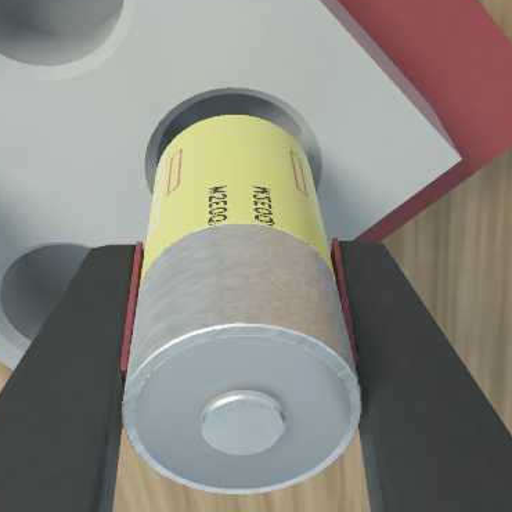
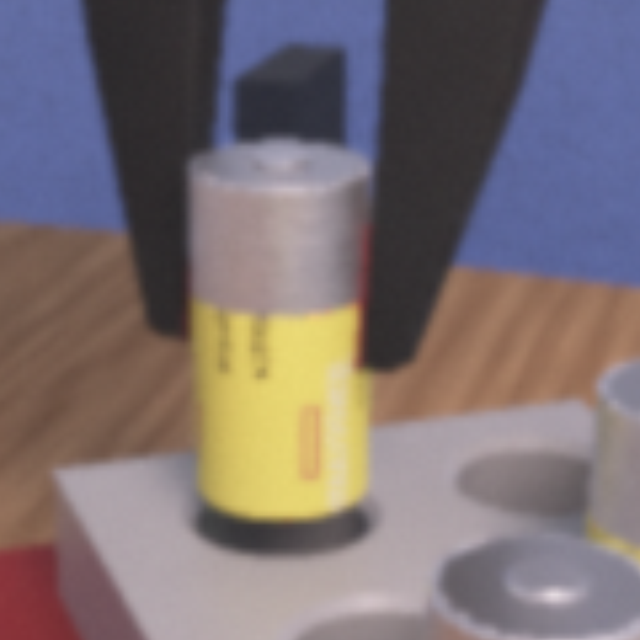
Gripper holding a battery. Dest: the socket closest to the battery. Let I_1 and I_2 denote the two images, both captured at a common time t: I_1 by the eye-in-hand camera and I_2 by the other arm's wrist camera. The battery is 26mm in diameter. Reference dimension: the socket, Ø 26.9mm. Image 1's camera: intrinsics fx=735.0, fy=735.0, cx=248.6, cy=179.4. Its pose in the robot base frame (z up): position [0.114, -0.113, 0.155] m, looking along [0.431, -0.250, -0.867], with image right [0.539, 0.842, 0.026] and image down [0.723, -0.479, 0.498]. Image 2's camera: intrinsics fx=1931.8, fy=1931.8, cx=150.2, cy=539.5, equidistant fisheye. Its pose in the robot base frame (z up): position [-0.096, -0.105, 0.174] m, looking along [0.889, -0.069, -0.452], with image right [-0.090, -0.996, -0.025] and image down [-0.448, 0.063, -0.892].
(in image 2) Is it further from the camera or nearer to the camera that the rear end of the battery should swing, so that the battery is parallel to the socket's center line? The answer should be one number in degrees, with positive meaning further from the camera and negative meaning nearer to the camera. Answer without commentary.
0

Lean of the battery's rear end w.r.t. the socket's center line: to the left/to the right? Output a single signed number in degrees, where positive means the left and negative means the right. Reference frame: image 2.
1
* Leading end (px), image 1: x=233, y=184
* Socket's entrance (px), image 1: x=233, y=169
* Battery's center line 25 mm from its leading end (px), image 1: x=237, y=276
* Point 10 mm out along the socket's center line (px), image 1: x=234, y=200
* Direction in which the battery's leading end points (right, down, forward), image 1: [-0.04, -0.50, 0.87]
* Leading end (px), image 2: x=282, y=483
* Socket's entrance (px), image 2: x=281, y=511
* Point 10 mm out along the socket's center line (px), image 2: x=282, y=452
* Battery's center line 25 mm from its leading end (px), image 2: x=281, y=328
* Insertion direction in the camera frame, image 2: [0.03, 0.89, 0.45]
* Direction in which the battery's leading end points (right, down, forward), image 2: [0.03, 0.89, 0.45]
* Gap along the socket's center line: 4.7 mm
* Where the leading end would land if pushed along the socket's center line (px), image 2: x=282, y=511
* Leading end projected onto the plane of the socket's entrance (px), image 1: x=233, y=170
